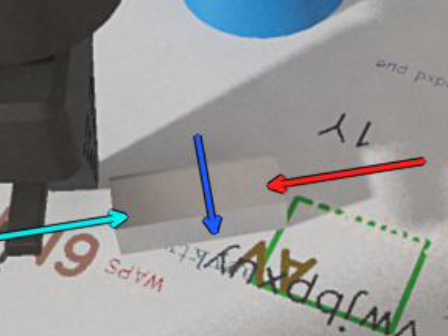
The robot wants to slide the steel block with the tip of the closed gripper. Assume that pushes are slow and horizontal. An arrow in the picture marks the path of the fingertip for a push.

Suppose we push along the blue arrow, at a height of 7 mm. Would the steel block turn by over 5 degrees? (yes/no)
yes
